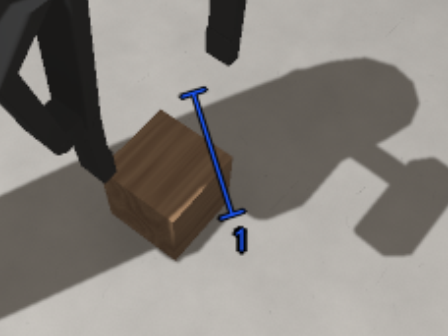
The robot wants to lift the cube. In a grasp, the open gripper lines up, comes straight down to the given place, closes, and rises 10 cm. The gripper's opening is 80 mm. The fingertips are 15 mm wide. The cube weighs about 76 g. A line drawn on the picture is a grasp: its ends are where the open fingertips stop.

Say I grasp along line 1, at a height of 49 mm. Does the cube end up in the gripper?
No
